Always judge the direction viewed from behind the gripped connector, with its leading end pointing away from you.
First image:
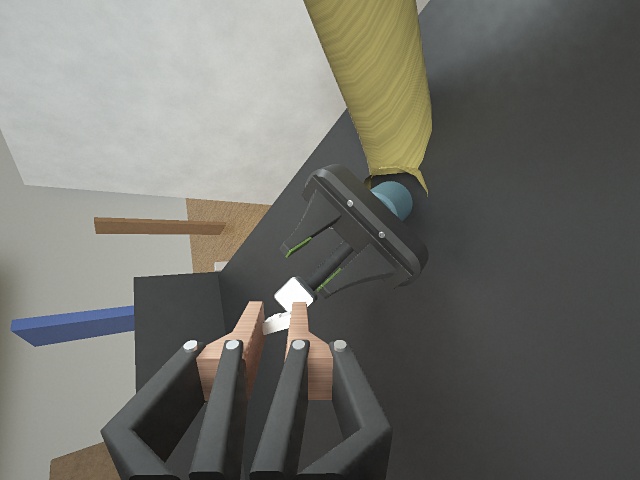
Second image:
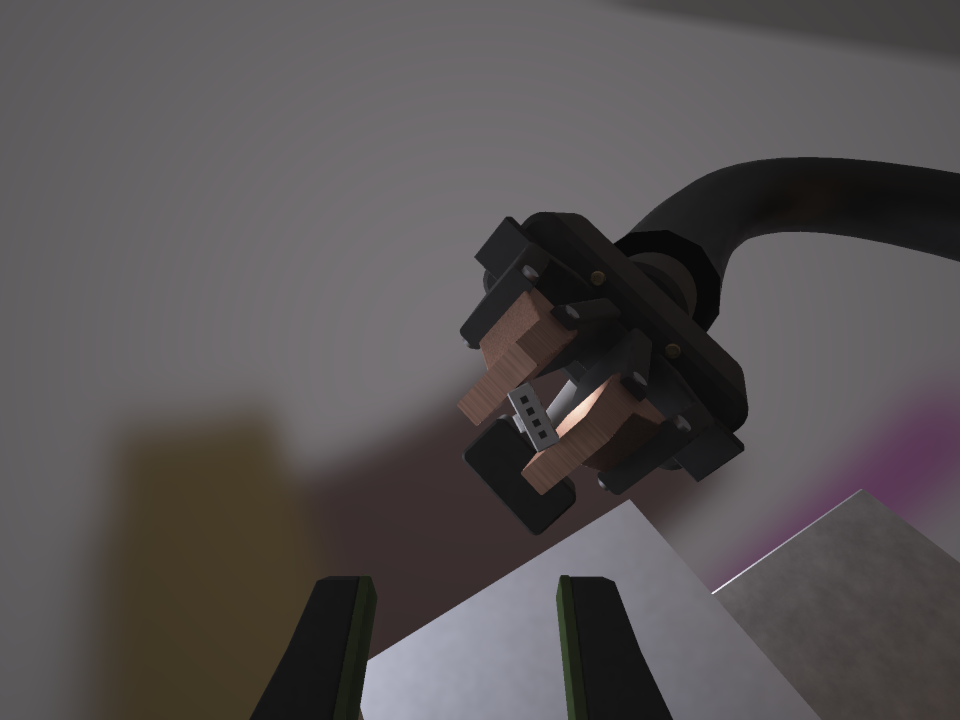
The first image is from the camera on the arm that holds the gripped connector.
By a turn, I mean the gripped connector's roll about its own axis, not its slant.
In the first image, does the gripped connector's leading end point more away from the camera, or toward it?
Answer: Away
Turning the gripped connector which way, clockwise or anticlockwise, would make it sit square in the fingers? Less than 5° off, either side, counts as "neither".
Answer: Clockwise
